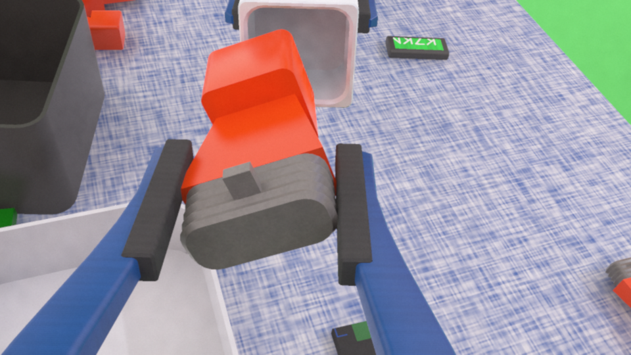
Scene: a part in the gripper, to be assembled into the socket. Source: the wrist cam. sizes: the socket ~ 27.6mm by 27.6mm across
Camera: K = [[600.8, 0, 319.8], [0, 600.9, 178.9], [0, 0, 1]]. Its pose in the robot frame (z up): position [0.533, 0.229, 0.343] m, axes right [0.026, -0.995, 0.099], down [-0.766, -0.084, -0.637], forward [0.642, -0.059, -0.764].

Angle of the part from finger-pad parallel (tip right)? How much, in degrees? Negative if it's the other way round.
-4

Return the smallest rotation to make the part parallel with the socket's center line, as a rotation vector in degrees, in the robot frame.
[-1, 1, -4]

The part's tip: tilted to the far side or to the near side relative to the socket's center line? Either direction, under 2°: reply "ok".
ok

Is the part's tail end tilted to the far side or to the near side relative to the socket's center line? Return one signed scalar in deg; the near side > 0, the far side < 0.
-1

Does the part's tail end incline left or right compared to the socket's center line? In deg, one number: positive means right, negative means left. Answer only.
4

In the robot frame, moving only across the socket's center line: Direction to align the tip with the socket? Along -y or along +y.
-y

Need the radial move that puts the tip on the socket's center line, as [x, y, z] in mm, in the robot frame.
[1.3, -9.6, 5.9]

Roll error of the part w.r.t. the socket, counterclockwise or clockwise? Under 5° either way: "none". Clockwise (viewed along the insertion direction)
counterclockwise

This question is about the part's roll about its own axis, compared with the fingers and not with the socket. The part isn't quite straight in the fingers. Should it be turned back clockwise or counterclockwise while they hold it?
It should be turned back clockwise, 19 degrees.

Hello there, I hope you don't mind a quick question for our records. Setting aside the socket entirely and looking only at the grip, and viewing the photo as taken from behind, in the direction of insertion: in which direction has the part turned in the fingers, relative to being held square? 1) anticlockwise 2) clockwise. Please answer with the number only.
1

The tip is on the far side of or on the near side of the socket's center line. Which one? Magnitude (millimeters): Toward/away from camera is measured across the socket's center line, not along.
far side, 6 mm

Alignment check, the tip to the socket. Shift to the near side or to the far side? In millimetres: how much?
near side, 6 mm

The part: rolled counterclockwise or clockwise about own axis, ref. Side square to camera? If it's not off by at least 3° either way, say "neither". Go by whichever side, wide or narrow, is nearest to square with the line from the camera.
counterclockwise

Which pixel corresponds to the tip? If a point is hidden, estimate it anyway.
[262, 75]

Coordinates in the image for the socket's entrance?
[298, 57]

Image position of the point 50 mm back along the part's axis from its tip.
[260, 189]

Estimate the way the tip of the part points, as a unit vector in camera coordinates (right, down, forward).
[-0.06, -0.63, 0.78]

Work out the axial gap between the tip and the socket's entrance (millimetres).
1 mm

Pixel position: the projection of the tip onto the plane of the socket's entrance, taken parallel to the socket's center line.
[262, 73]

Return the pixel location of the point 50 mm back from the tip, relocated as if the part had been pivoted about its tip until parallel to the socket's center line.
[243, 186]

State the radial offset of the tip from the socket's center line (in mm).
11 mm
